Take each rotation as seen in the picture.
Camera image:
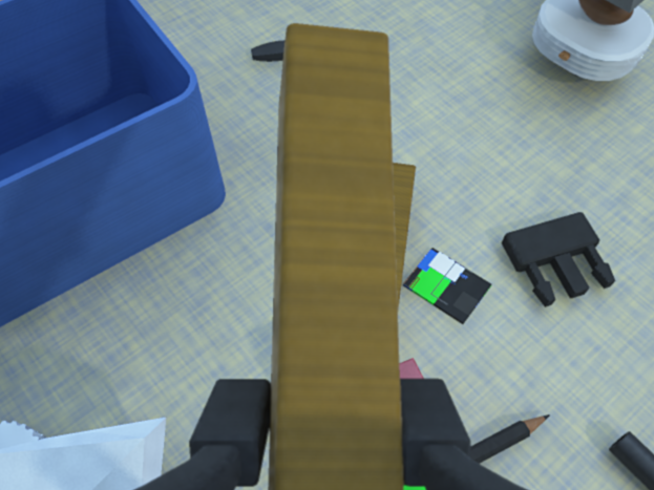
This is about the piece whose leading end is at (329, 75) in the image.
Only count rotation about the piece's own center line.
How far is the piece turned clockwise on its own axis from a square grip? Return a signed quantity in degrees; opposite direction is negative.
8
